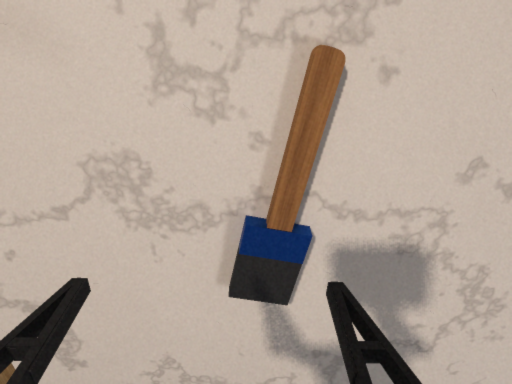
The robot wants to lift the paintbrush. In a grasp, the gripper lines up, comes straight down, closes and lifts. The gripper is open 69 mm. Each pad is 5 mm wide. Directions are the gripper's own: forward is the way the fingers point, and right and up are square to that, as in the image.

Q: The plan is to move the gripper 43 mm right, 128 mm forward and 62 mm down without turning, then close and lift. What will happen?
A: It's held firmly, and lifts cleanly.

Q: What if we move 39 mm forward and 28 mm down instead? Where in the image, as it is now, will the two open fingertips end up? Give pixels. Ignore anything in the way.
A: [140, 268] and [300, 271]

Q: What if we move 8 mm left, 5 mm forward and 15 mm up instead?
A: [58, 229] and [302, 234]

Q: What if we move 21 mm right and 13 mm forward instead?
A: [172, 256] and [382, 260]

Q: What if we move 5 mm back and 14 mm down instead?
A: [92, 332] and [323, 334]

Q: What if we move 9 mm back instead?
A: [75, 307] and [333, 311]

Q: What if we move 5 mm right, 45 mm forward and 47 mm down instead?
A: [160, 292] and [306, 294]

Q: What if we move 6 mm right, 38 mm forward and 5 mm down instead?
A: [148, 226] and [321, 229]
